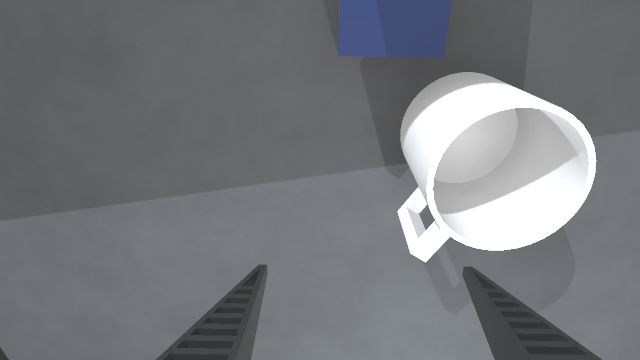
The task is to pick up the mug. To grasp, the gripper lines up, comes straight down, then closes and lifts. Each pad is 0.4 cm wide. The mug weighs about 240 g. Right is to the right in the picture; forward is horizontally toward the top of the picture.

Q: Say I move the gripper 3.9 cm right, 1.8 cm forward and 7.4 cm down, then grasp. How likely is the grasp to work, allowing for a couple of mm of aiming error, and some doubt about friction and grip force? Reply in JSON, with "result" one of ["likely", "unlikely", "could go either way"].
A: {"result": "likely"}

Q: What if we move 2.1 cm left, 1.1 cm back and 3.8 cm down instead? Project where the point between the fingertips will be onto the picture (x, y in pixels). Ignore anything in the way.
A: [314, 237]

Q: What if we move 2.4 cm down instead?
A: [360, 236]
